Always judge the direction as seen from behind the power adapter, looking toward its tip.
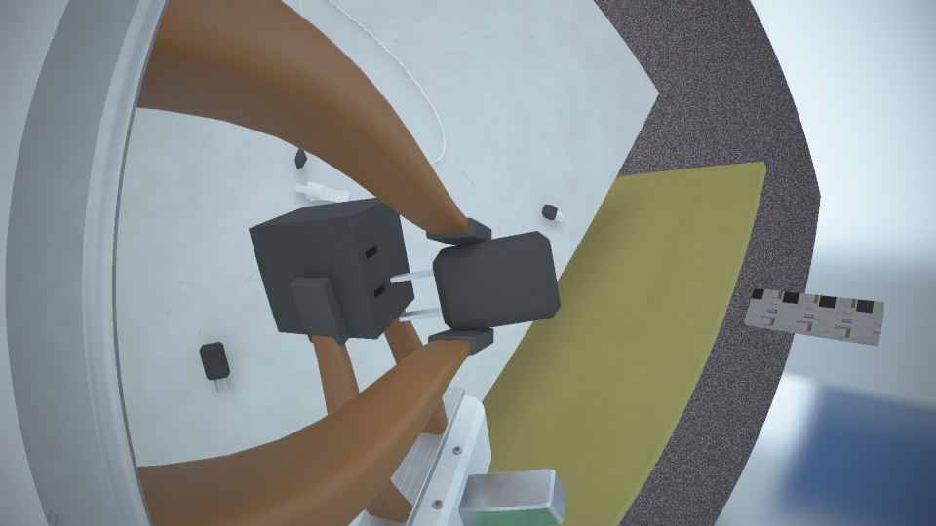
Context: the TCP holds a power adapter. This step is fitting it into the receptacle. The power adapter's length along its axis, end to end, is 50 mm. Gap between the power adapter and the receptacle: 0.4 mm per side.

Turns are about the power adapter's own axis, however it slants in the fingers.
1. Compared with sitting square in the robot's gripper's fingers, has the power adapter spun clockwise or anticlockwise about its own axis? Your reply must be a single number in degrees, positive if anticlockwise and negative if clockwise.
11
